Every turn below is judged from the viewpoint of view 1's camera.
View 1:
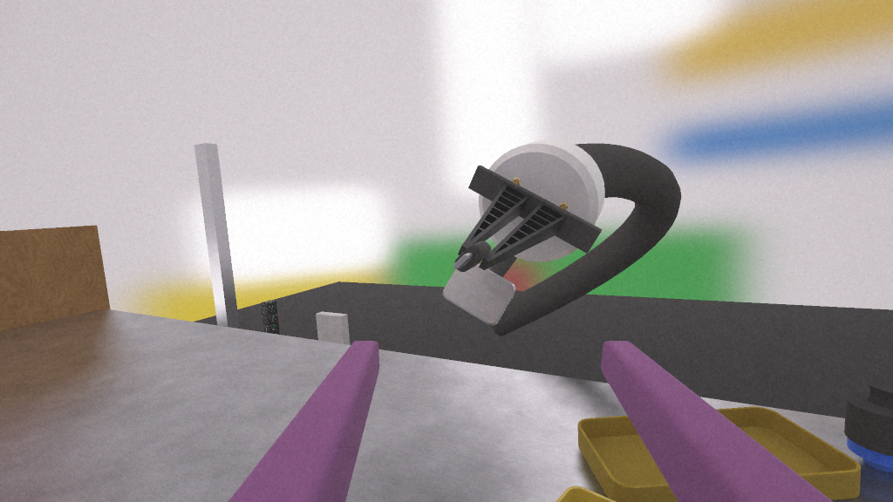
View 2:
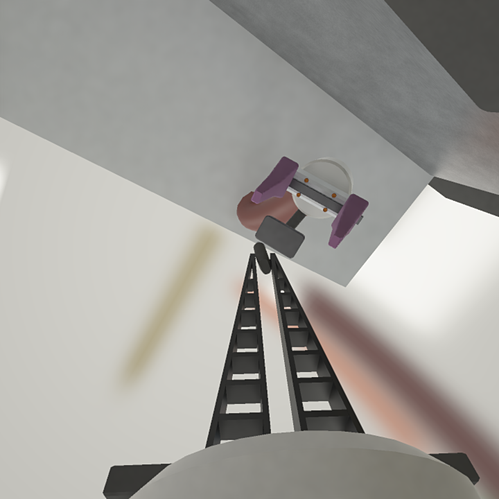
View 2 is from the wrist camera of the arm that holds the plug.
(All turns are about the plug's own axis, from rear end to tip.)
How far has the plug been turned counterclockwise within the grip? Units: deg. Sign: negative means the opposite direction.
-18.7
